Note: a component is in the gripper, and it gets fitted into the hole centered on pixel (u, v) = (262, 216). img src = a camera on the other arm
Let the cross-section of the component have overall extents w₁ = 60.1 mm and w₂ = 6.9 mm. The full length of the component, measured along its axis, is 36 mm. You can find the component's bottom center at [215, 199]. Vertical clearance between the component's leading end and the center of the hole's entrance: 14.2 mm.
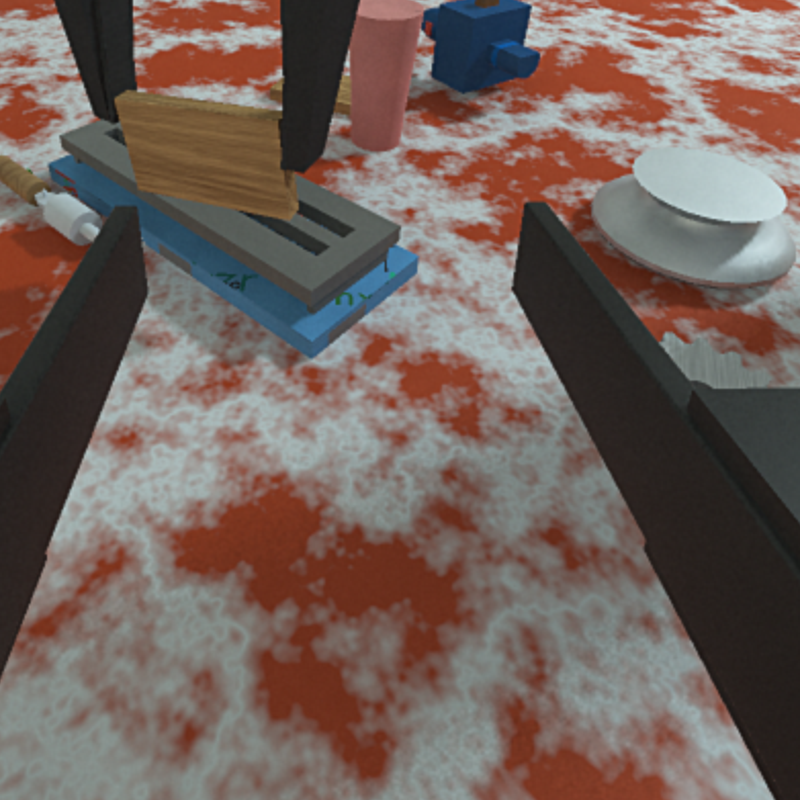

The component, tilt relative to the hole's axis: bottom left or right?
right
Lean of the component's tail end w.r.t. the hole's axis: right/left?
left
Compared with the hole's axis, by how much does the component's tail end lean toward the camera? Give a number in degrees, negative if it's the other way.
-1
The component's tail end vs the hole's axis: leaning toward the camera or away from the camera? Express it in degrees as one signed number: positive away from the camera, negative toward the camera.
1
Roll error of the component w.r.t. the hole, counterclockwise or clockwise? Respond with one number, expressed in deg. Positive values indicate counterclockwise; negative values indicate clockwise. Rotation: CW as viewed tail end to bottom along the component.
18
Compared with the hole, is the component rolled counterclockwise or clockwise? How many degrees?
counterclockwise, 18°
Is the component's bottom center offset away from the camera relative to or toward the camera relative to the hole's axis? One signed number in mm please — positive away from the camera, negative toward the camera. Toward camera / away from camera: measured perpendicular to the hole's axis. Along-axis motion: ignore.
-8.3
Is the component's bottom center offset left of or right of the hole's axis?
left
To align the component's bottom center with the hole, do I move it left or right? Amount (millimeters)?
right, 16.0 mm
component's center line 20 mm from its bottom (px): [205, 148]
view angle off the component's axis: 58°
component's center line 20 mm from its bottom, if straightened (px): [211, 148]
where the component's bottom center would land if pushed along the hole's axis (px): [218, 232]
